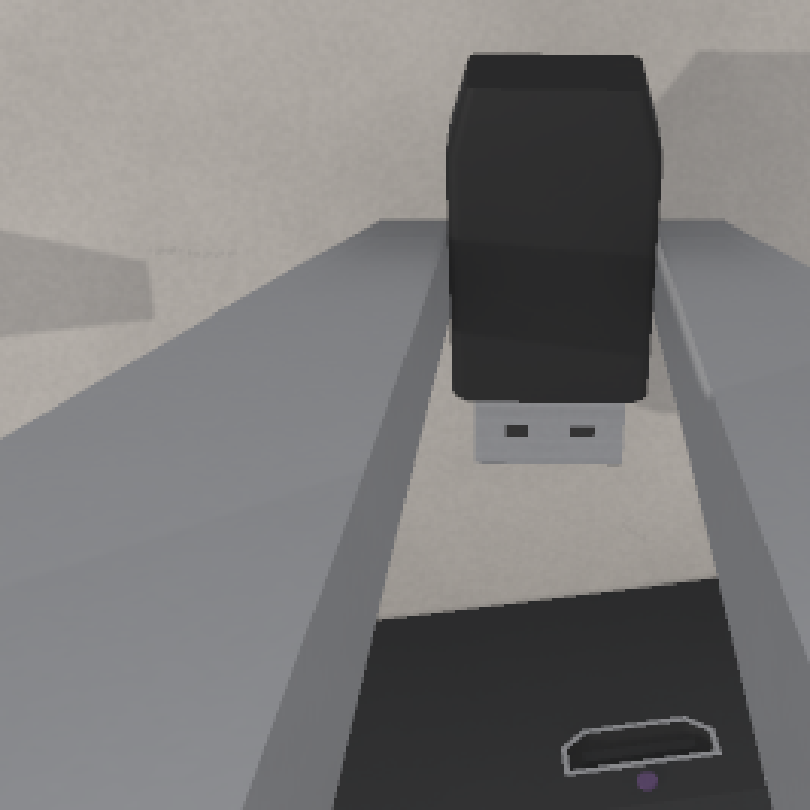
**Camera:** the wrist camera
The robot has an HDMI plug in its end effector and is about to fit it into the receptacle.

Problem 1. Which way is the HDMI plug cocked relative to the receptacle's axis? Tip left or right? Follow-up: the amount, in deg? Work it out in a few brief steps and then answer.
Tip at x=548, y=450
30 mm back along its center line: x=553, y=178
If it were straight, that would be at x=523, y=156
The difference has a component of 29.7 px right
At about 11.55 px/mm, that's 29.7 / 11.55 = 2.6 mm
Its back end leans asin(2.6 / 30) = 5° that way, so its tip points left
Answer: 5° left
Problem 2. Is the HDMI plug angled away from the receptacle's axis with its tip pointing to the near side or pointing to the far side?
far side
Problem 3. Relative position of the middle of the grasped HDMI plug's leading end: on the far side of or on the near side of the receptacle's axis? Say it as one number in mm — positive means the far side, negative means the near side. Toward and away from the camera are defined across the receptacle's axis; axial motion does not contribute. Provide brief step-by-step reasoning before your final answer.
Tip at x=548, y=450, receptacle at x=638, y=743
Gap along the axis ≈ 28.3 mm
Pushed straight in, it lands at x=568, y=682
Its miss has a component of 66.3 px to the far side
Scale that way ≈ 6.81 px/mm
Offset = 66.3 / 6.81 = 9.7 mm
Answer: 9.7
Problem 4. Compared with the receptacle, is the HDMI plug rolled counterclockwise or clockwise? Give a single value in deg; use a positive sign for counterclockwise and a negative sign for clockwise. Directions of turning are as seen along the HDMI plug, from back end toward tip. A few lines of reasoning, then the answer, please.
Across its tip, its midline runs from x=476, y=449 to x=620, y=451
Matched to the receptacle, that would run from x=476, y=454 to x=620, y=446
So it's rolled about 6° clockwise
Answer: -6
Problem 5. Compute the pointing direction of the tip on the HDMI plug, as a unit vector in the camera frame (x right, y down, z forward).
[-0.02, 0.84, 0.54]
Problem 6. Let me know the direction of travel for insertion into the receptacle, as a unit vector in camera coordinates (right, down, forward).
[0.07, 0.92, 0.39]
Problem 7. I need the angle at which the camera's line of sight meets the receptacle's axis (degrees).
47
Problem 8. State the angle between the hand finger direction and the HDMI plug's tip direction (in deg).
73
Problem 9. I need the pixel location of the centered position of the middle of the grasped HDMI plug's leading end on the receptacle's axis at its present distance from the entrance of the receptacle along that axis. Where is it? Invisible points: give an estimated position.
x=623, y=500
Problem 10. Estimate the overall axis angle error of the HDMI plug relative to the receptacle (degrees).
11
